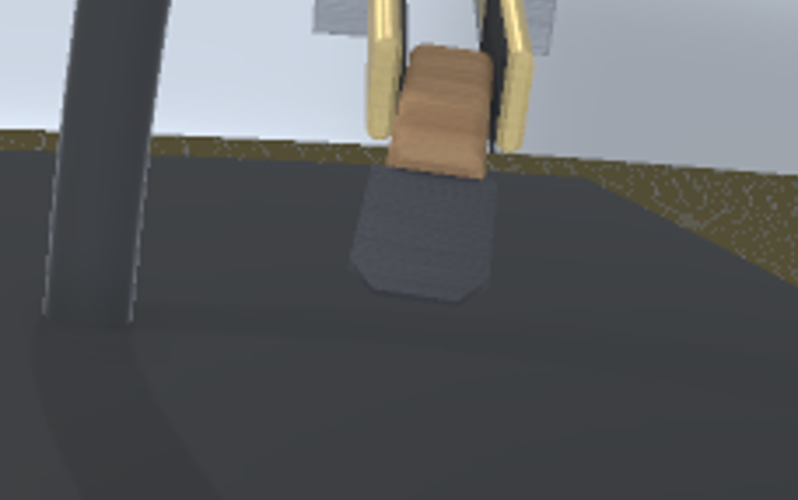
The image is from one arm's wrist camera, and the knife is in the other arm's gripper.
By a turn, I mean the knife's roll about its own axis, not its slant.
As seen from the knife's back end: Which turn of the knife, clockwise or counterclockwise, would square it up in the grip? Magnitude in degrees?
1 degree clockwise
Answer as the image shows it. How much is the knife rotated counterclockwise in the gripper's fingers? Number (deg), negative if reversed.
-1
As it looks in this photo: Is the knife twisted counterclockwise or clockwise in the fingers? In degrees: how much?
1 degree clockwise
